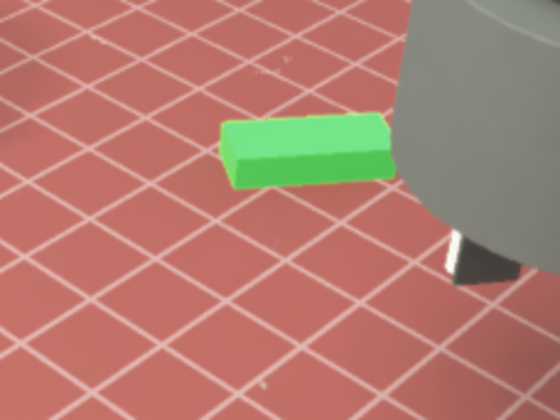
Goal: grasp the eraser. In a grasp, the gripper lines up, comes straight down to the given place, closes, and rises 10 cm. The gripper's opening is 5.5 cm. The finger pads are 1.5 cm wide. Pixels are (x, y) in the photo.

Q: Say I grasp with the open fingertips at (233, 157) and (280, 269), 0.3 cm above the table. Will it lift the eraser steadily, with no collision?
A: No.
